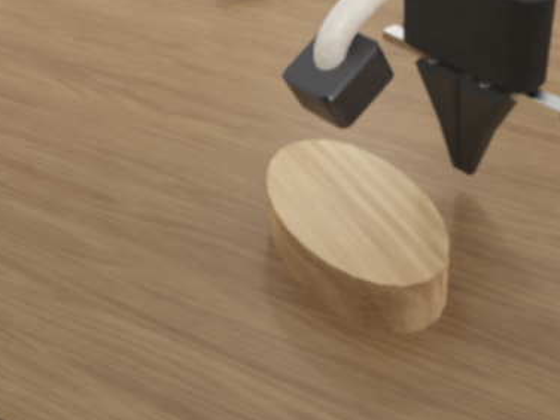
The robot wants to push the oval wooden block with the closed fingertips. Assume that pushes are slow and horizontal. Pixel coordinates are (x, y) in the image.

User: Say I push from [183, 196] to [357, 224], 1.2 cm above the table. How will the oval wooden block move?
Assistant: It slides, and turns clockwise by about 10° (seen from above).
